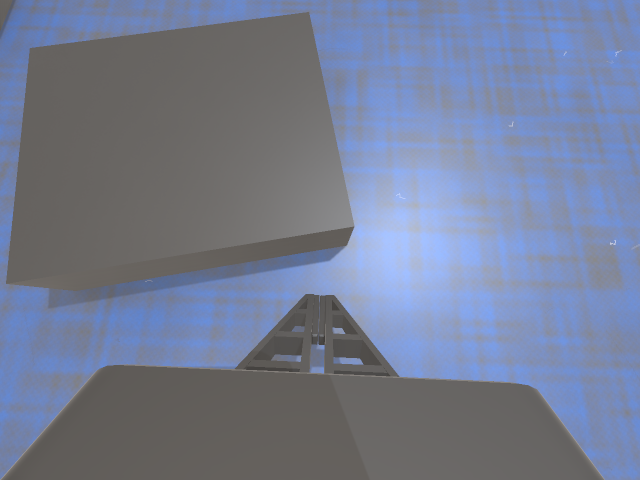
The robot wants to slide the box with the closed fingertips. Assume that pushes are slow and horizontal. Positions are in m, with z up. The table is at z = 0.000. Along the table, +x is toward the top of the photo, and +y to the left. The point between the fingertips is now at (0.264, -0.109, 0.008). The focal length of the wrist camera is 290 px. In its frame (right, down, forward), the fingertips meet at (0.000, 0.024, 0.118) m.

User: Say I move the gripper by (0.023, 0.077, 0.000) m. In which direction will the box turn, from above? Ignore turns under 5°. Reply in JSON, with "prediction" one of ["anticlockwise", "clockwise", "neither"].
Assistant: {"prediction": "clockwise"}
